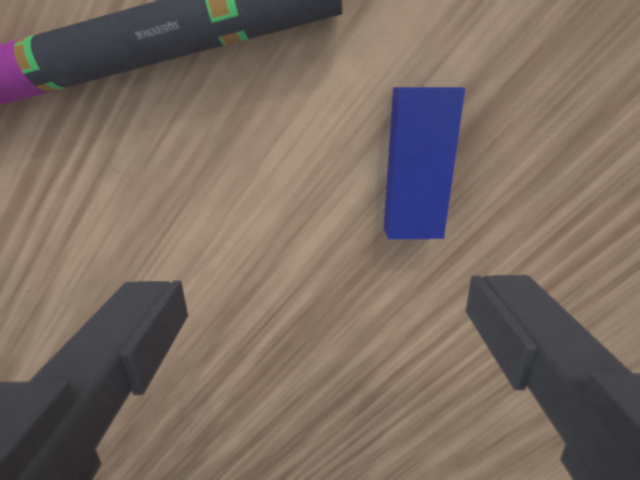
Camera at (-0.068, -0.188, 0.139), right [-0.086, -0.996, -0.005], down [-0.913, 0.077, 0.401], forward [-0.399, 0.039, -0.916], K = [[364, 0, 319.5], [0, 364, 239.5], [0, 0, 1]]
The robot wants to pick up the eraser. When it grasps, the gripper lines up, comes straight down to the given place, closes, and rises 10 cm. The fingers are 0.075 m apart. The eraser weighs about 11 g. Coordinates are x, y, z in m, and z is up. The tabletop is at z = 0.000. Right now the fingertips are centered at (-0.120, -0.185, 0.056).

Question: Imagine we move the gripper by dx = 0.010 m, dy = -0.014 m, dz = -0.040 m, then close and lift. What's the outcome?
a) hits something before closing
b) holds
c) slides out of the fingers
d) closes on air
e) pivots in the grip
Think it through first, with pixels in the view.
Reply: Open fingertips: (257, 209) and (469, 205)
Their height above the table: 0.016 m
Way in: clear.
Between the pads: nothing. They close 0.005 m short of it.
Answer: d
